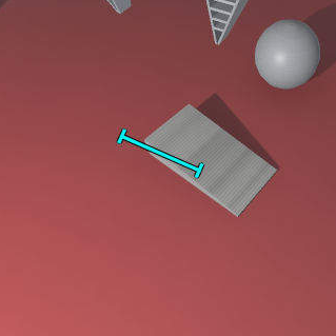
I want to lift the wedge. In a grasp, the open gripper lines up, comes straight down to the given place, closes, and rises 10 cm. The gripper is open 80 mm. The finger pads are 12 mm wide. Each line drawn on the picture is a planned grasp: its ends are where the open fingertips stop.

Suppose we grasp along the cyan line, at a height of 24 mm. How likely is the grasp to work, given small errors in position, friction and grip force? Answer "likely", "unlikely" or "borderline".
unlikely
